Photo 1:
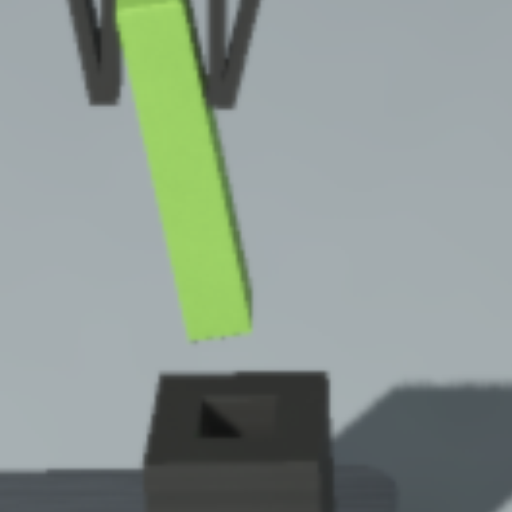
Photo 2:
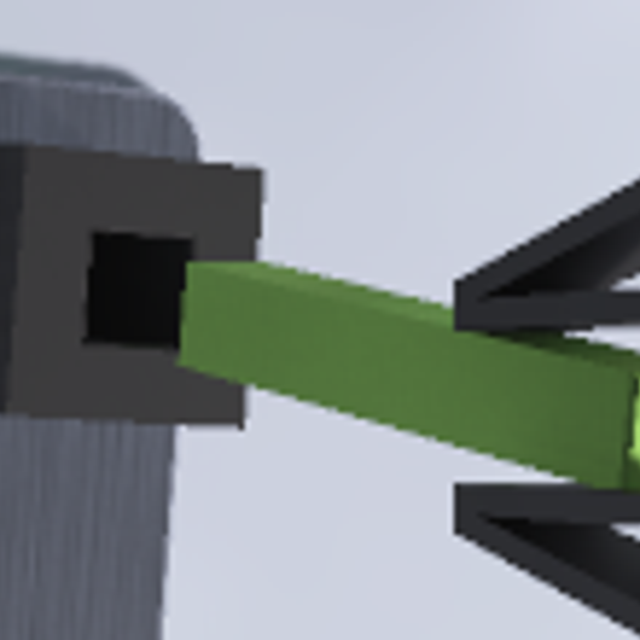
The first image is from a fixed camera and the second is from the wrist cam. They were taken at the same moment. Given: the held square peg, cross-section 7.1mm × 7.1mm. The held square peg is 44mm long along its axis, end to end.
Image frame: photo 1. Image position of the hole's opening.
[237, 416]
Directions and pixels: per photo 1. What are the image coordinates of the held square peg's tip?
[221, 319]
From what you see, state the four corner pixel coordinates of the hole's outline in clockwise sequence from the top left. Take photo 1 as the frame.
[204, 398], [275, 397], [270, 435], [198, 436]
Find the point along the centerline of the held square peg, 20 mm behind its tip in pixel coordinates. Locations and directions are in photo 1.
[190, 175]
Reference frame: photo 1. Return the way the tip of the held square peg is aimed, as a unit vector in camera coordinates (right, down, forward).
[0.11, 0.83, 0.55]
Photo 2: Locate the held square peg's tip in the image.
[221, 312]
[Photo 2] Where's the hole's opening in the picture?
[138, 289]
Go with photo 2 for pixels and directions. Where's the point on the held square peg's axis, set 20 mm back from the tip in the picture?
[405, 361]
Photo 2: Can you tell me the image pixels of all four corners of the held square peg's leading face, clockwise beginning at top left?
[184, 261], [266, 262], [257, 362], [174, 364]
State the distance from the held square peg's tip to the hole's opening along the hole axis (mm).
13
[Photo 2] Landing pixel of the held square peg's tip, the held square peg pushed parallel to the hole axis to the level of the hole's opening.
[139, 304]
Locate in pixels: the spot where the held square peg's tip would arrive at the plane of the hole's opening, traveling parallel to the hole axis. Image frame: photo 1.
[227, 417]
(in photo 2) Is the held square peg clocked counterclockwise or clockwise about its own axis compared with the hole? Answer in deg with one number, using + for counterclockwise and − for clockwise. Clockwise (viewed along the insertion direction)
3.2
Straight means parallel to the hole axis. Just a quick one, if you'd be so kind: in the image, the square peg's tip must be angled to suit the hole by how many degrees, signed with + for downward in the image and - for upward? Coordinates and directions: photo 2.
+5.8°
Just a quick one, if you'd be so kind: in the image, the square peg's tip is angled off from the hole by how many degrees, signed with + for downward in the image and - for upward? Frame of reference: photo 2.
-5.8°
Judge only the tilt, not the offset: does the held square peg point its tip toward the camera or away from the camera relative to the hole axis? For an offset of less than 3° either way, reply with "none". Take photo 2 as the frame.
toward
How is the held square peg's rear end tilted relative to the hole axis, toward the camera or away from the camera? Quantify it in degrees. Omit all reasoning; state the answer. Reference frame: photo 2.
9.0° away
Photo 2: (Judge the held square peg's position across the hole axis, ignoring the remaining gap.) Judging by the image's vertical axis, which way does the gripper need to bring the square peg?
Up
